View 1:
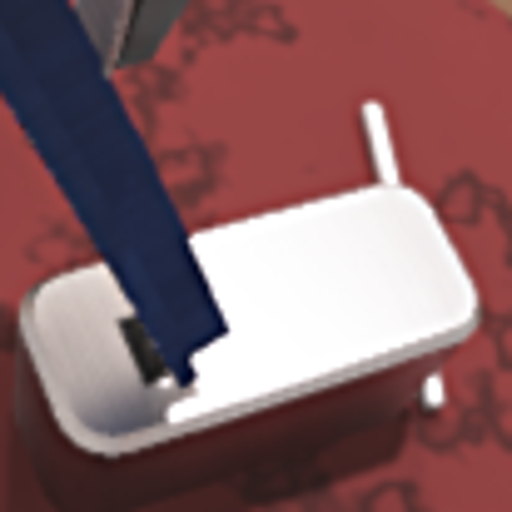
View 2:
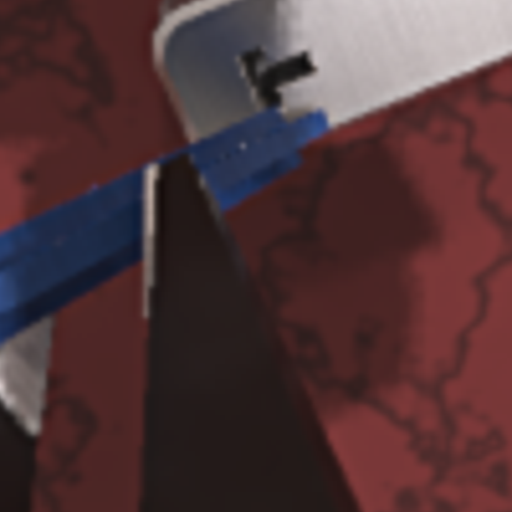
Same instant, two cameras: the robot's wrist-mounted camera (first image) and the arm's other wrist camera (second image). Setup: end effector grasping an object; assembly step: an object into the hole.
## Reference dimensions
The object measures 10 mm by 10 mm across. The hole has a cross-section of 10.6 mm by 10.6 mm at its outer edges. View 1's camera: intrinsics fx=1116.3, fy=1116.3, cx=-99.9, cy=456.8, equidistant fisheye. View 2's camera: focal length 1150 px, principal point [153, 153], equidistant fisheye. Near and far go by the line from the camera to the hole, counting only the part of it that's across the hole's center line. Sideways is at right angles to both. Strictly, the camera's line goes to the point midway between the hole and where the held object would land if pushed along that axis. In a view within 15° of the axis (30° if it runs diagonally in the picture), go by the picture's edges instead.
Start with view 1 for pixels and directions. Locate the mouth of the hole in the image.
[165, 340]
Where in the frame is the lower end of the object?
[196, 343]
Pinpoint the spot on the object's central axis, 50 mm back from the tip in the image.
[57, 88]
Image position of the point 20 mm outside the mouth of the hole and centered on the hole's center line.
[189, 272]
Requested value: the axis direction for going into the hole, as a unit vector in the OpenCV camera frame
[0.06, 0.34, 0.94]
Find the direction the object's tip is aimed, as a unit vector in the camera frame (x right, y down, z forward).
[0.47, 0.42, 0.77]
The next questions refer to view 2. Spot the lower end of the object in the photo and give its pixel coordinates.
[300, 129]
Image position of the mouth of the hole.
[281, 74]
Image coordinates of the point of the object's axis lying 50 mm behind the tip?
[140, 215]
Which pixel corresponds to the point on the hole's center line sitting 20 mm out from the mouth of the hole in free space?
[287, 111]
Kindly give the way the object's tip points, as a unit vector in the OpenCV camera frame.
[0.49, -0.22, 0.85]
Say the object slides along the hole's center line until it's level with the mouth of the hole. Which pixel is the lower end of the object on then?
[295, 108]
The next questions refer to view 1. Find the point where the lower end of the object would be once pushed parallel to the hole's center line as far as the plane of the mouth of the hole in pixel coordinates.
[182, 378]
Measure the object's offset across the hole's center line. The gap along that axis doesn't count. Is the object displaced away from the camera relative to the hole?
No
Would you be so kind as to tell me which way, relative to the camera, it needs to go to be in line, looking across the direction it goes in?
Away from the camera
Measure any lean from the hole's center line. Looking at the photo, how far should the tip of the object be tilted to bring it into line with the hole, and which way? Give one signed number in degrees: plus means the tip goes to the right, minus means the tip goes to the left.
-26°
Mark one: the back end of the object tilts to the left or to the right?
left
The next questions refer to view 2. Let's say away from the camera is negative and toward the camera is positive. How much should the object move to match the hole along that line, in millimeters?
+6.1 mm
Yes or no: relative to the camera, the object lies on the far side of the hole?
Yes
